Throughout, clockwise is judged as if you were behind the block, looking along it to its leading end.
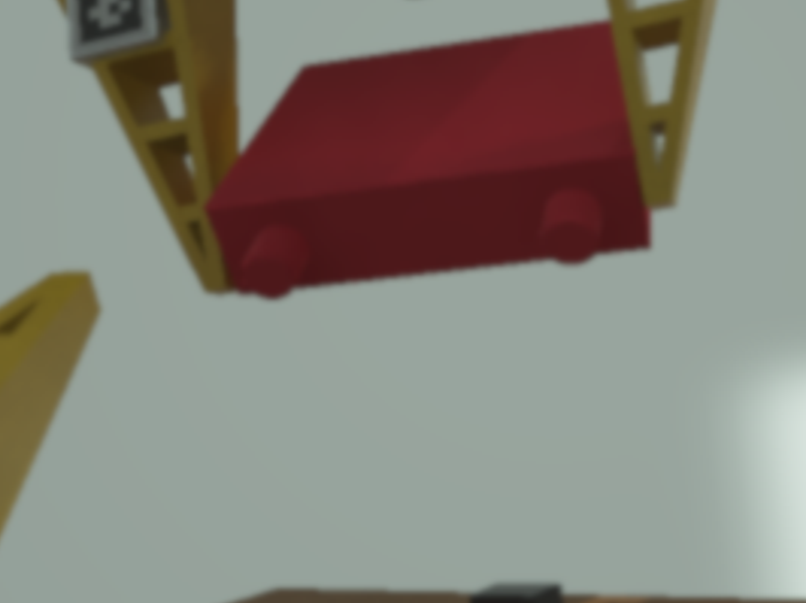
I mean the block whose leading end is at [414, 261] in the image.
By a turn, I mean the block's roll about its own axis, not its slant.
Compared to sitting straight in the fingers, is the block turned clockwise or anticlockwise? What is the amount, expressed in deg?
Anticlockwise, 5 degrees
